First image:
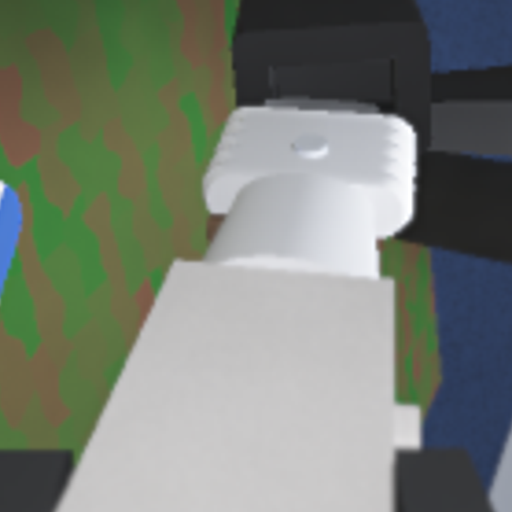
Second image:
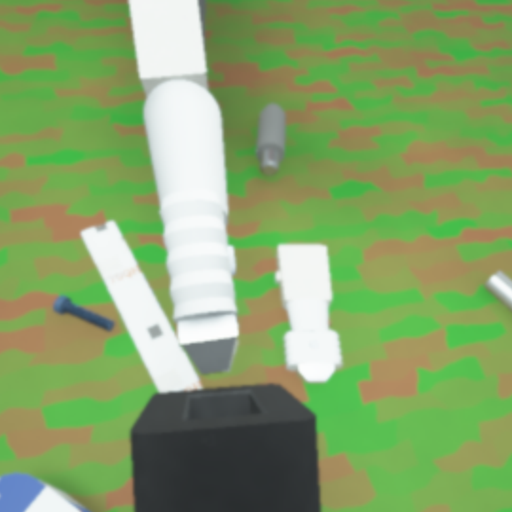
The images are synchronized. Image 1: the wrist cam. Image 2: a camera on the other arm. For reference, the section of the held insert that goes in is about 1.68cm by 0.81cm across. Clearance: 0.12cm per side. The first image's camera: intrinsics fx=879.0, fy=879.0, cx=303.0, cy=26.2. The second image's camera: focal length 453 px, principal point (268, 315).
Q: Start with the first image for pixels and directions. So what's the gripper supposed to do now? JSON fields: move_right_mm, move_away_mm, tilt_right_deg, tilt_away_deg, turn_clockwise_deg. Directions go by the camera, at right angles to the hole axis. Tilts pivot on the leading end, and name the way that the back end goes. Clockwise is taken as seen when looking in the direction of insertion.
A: {"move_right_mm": 1.9, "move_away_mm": -0.6, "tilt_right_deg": 8, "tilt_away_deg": -4, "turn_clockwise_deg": -4}
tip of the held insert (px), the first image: (325, 111)
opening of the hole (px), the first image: (335, 94)
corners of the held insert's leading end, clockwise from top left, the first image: (297, 97), (352, 101), (352, 124), (297, 120)
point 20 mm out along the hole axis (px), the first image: (341, 154)
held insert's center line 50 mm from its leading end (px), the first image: (272, 350)
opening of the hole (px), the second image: (222, 402)
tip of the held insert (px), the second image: (216, 372)
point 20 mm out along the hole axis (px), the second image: (215, 273)
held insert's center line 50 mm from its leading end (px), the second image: (178, 83)
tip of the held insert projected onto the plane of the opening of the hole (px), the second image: (217, 400)
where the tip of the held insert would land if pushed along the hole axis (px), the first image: (324, 99)
